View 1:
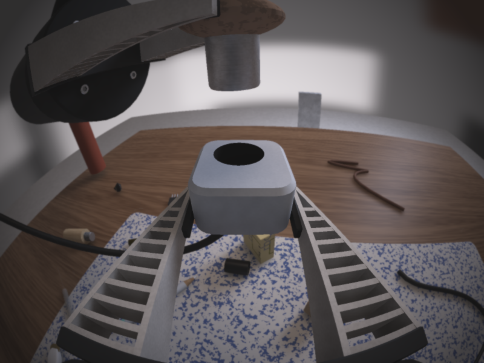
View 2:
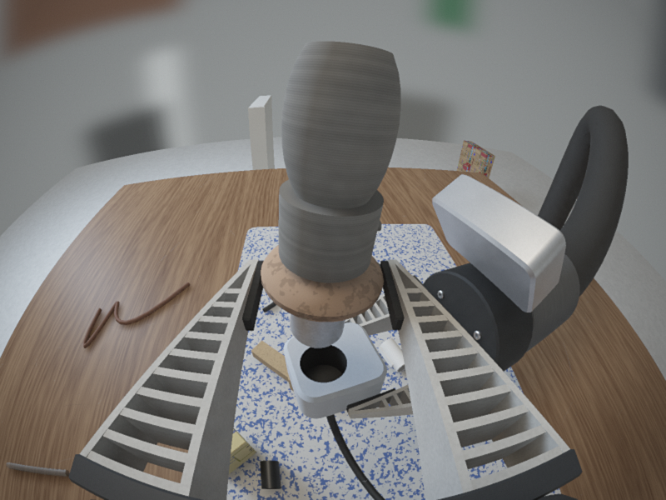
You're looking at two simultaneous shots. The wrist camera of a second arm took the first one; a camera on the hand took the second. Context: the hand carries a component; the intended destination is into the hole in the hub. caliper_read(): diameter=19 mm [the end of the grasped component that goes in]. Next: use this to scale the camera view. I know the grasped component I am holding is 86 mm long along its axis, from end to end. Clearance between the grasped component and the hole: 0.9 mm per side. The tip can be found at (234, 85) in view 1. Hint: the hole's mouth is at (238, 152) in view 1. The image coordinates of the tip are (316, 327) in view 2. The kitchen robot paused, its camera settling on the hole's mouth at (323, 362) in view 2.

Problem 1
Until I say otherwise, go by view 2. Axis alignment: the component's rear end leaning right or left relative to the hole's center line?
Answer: right
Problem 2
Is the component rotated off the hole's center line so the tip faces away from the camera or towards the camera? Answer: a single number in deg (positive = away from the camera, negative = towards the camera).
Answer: 0.9
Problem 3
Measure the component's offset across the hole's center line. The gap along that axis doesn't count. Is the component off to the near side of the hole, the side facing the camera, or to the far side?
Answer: near
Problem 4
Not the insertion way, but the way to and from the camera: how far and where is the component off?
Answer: 2.3 mm too close to the camera
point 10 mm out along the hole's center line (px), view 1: (238, 129)
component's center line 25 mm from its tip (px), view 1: (230, 19)
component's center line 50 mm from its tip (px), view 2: (331, 197)
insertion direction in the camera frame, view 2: [-0.02, 0.83, 0.56]
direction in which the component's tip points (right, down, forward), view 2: [-0.11, 0.82, 0.57]
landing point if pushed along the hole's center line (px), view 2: (318, 366)
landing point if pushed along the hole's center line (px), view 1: (235, 149)
